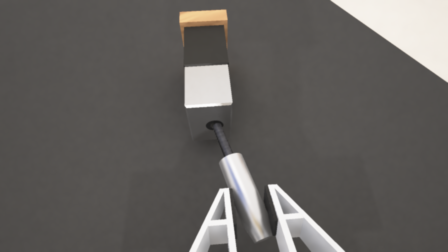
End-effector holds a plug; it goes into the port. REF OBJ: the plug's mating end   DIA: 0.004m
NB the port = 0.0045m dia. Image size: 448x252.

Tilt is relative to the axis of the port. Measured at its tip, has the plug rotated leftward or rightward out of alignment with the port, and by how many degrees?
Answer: Leftward, 15°
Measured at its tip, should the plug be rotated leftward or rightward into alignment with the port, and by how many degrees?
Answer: Rightward, 15°
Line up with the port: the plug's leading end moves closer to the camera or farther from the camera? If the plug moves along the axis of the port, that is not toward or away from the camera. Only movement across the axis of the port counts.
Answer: Farther
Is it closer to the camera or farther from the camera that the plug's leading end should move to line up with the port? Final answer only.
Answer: Farther
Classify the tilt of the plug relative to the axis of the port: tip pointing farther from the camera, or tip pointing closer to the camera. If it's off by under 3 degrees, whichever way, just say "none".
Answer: none
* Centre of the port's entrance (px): [214, 125]
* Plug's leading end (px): [216, 124]
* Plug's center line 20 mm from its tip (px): [232, 164]
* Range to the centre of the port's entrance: 11.7 cm
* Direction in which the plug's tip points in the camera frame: [-0.34, -0.79, 0.51]
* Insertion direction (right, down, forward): [-0.08, -0.84, 0.54]
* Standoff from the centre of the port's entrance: 2.8 mm
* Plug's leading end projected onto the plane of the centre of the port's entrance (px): [215, 119]
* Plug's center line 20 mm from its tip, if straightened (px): [219, 166]
